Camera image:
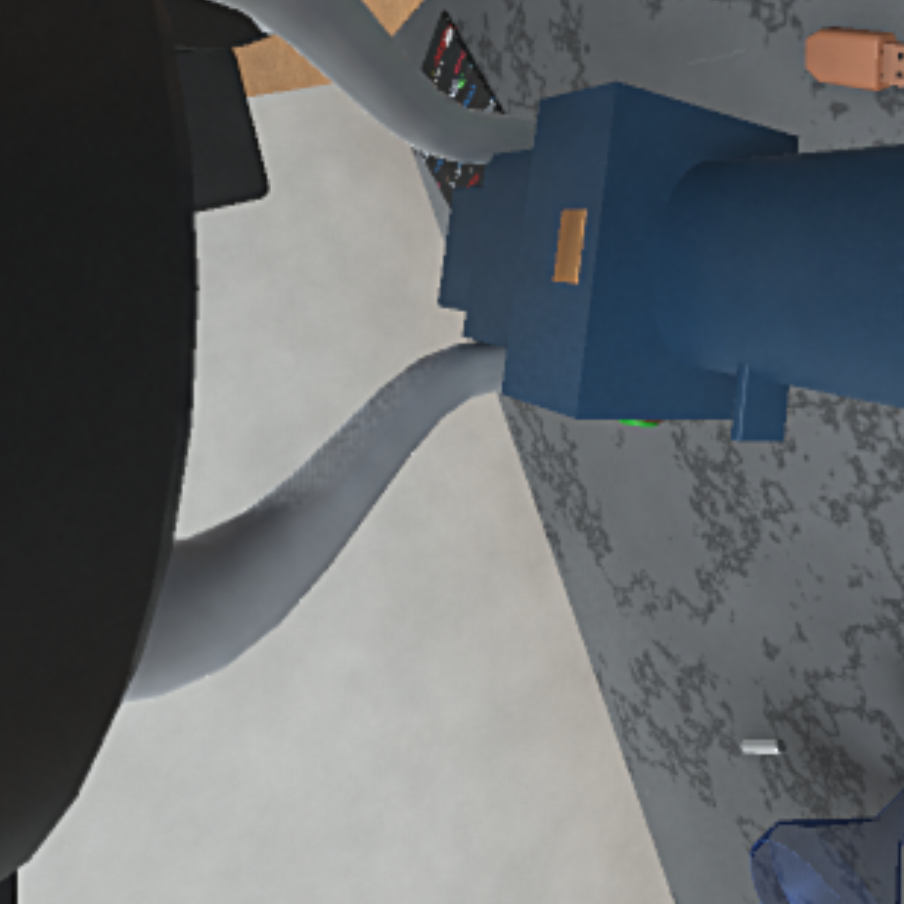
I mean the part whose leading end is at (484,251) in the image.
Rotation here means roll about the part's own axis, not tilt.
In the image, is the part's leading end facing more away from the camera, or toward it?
Away
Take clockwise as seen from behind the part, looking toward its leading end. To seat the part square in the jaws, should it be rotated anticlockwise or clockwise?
Anticlockwise
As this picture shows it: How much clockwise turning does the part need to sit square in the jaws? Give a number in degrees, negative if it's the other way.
-9
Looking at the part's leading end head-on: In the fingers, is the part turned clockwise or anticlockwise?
Anticlockwise
